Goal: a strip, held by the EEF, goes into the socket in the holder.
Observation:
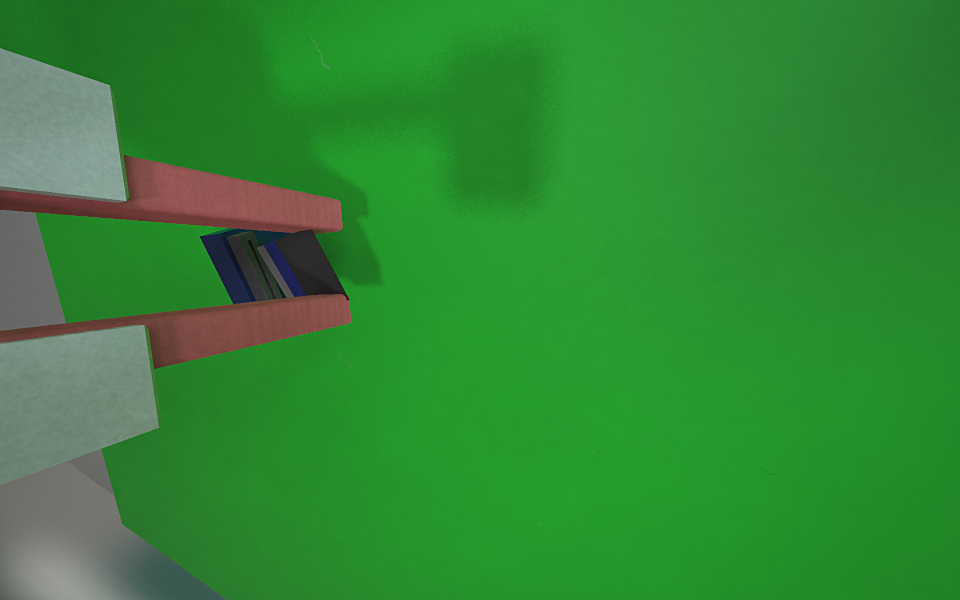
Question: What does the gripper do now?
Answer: Swing the strip's rear end 9.2 degrees toward the bottom of the picture and 3.7 degrees further from the camera, pivoting on its leading end. Move the strip 2.9 mm toward the top of the picture and 3.7 mm further from the camera. Then guide it straight in.
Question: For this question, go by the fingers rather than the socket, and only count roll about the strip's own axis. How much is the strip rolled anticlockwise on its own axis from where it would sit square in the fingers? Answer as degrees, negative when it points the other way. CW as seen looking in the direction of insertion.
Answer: 21.1
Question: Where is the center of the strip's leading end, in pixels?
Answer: (277, 281)
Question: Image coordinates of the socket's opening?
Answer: (264, 274)
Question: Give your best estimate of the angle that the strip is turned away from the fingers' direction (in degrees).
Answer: 86.6 degrees
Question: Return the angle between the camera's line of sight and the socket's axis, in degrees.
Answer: 37.5 degrees
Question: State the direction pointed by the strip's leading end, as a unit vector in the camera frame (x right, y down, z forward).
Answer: [-0.88, 0.18, 0.44]
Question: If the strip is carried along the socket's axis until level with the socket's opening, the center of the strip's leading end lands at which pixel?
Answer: (256, 282)
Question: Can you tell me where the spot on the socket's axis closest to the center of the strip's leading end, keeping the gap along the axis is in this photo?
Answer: (285, 273)
